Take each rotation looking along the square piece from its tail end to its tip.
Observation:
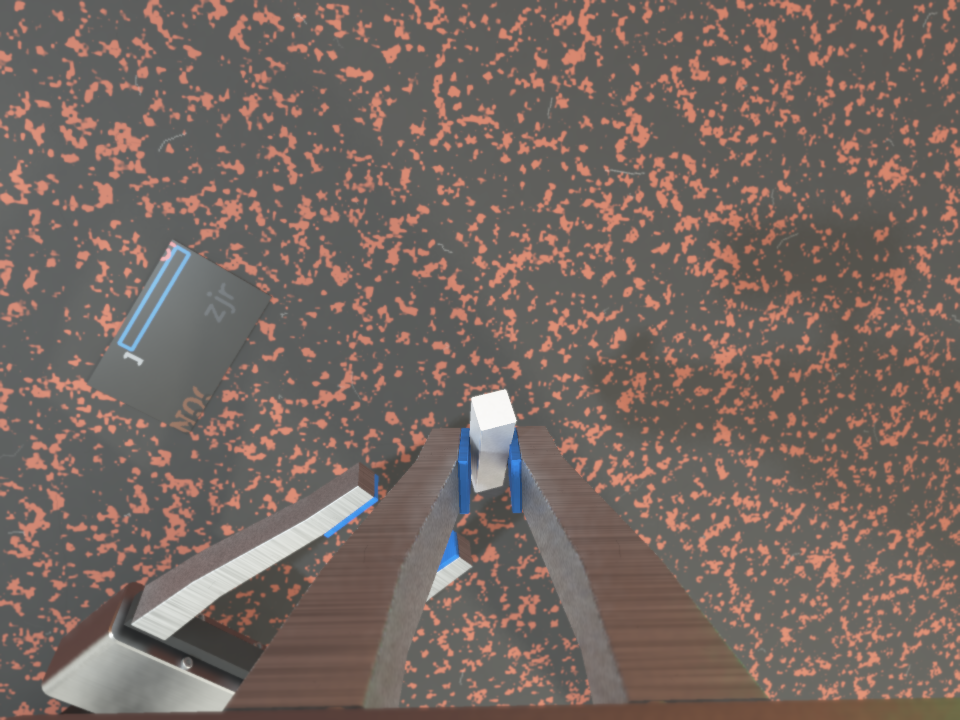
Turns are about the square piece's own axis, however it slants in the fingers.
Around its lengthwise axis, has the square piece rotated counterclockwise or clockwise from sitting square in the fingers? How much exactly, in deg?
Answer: counterclockwise, 15 degrees

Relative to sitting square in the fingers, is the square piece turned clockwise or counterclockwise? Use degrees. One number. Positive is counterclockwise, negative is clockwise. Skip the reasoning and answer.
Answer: 15
